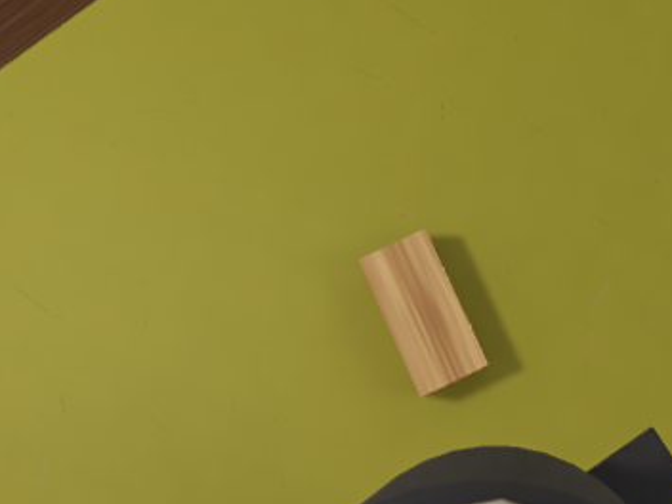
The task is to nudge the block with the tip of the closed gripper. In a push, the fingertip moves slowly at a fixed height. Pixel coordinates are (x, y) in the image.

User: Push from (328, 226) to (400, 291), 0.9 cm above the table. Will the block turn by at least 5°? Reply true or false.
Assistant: false
